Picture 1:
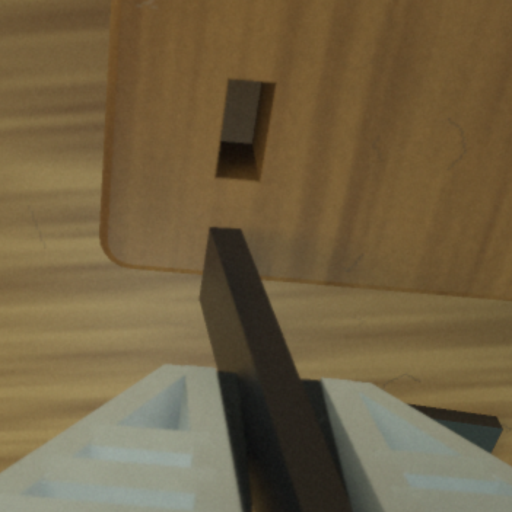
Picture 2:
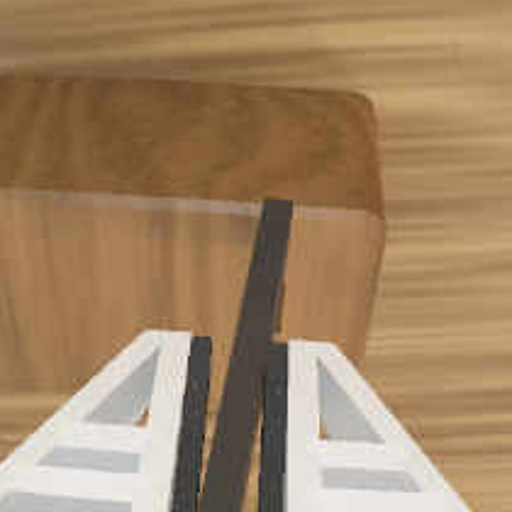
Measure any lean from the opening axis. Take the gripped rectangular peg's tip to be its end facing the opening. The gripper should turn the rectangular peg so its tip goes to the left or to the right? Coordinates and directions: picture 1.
So the tip goes to the right.
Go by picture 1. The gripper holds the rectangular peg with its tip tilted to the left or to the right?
The tip is tilted to the left.
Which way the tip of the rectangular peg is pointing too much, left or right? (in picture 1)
It points too much to the left.
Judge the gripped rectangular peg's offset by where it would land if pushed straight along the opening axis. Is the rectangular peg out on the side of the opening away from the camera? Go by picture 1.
Yes
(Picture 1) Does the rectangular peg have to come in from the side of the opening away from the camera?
Yes
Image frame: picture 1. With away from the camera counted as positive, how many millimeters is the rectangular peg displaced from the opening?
12 mm
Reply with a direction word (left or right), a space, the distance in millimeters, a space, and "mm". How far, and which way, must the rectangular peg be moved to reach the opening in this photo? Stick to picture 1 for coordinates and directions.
right 4 mm
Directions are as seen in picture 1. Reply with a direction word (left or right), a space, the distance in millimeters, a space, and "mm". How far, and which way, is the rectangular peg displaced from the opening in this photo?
left 4 mm
